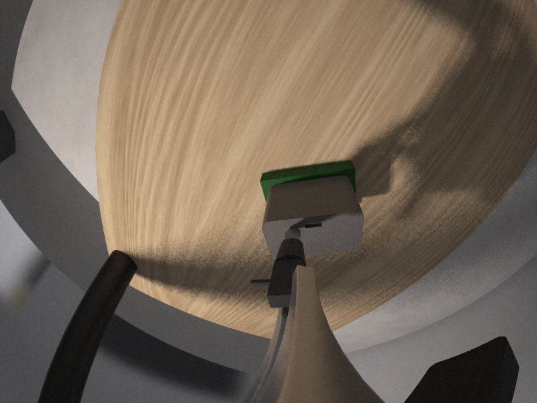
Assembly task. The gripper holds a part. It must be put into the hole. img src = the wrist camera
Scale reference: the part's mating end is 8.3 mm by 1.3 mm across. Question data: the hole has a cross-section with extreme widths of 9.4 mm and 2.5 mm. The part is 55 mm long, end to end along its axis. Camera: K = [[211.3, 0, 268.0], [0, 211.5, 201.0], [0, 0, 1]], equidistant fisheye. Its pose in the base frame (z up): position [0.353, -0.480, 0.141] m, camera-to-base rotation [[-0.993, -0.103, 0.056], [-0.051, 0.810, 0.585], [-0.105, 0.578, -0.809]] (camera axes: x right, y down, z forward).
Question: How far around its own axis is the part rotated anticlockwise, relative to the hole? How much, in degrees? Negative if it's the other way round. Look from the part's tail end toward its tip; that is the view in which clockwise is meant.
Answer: -1

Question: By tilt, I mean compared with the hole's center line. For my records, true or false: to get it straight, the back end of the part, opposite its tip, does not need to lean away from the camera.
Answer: False

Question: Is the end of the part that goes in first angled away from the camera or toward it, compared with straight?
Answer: away

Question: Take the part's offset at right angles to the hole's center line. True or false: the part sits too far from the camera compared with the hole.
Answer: True

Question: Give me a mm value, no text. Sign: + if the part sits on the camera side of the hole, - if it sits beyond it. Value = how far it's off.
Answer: -2

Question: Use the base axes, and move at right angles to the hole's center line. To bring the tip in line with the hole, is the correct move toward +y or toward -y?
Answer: -y

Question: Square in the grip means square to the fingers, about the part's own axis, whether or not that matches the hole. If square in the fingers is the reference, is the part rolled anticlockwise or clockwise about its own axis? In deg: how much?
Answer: anticlockwise, 26°

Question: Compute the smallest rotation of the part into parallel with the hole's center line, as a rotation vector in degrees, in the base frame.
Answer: [-15, -4, 0]

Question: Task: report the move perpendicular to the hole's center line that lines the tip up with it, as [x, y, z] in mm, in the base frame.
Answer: [-10.8, -3.8, 0.0]
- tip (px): [293, 229]
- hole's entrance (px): [313, 225]
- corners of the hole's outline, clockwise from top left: [304, 225], [321, 223], [321, 226], [305, 228]
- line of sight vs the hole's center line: 42°
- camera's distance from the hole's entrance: 11.9 cm

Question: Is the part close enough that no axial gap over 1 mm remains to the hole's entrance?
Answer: yes
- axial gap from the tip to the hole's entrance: 0 mm
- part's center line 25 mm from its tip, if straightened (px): [292, 264]
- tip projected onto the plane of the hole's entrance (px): [293, 228]
